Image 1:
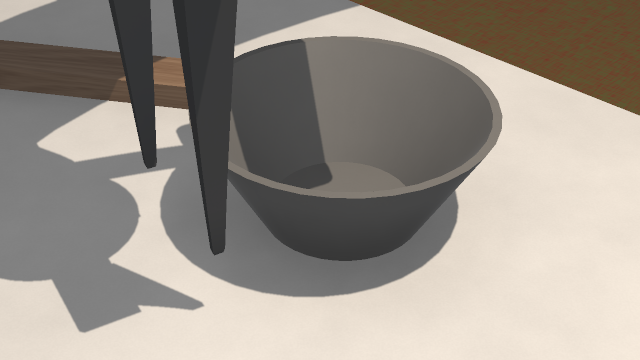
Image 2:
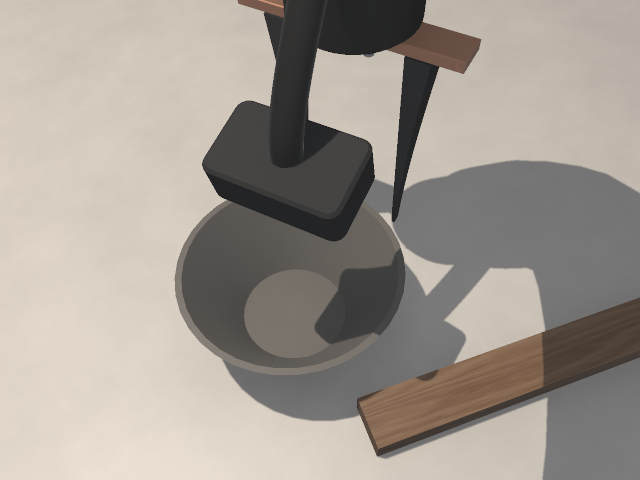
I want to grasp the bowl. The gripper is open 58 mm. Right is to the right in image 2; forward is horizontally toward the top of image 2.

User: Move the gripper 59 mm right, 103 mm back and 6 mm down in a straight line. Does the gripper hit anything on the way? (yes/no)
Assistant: yes
